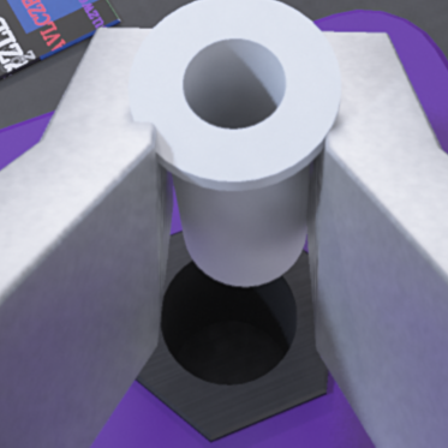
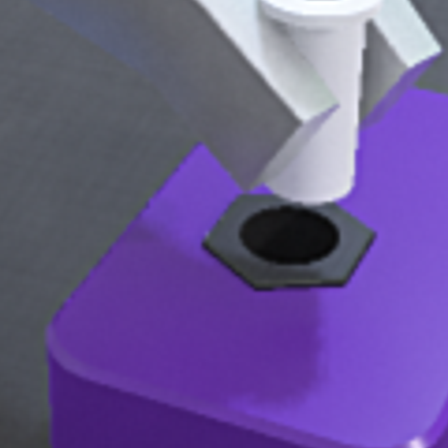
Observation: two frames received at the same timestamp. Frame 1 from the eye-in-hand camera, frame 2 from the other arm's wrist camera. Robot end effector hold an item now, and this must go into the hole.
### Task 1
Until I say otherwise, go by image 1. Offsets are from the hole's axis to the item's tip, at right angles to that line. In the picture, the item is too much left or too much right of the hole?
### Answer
Too much right
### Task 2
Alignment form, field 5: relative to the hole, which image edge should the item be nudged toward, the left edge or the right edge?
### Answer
Left edge
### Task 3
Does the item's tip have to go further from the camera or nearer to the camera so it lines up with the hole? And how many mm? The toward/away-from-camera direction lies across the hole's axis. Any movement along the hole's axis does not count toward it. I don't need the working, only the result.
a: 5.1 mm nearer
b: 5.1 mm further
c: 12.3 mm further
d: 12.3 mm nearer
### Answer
a
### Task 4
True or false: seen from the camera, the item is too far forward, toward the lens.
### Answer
False
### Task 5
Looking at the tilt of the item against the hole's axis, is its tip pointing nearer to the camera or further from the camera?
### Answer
Further
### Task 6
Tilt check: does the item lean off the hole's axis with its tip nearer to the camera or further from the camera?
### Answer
Further
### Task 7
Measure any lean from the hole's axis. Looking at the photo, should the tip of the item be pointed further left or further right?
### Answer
It should be pointed further left.
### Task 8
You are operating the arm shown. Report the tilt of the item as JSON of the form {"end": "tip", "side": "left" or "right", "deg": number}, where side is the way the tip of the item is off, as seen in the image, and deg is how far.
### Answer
{"end": "tip", "side": "right", "deg": 1.7}
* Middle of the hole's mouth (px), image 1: [228, 315]
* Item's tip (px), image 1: [244, 225]
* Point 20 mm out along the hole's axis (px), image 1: [226, 250]
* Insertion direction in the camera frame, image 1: [0.02, 0.58, 0.81]
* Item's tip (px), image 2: [308, 179]
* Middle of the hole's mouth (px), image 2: [289, 235]
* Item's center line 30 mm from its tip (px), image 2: [318, 6]
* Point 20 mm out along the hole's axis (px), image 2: [295, 132]
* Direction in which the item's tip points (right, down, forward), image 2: [-0.03, 0.85, 0.53]
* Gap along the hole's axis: 14.6 mm
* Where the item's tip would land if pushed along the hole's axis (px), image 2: [304, 253]
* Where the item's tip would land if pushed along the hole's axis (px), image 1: [244, 274]
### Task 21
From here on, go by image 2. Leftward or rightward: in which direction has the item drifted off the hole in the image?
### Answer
Rightward
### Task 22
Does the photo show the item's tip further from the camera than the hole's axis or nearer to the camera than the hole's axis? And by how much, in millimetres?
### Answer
Nearer, 4.9 mm
